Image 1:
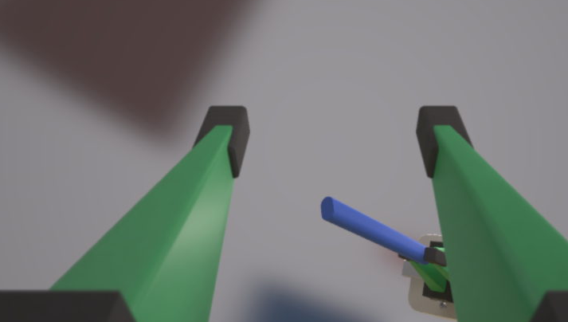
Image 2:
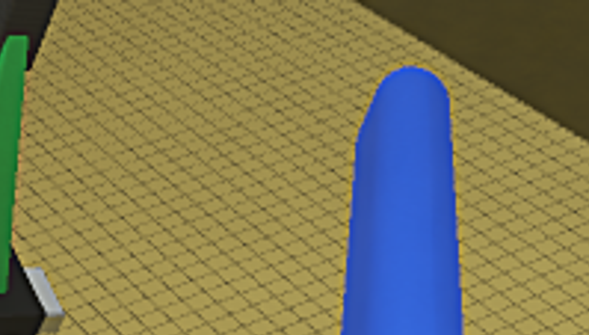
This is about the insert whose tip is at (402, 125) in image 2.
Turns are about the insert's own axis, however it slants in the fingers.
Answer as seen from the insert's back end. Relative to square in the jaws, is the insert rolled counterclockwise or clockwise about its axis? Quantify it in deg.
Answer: clockwise, 24°
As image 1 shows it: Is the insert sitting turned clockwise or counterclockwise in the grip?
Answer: counterclockwise
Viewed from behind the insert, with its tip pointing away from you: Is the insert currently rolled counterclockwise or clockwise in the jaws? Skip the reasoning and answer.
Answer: clockwise
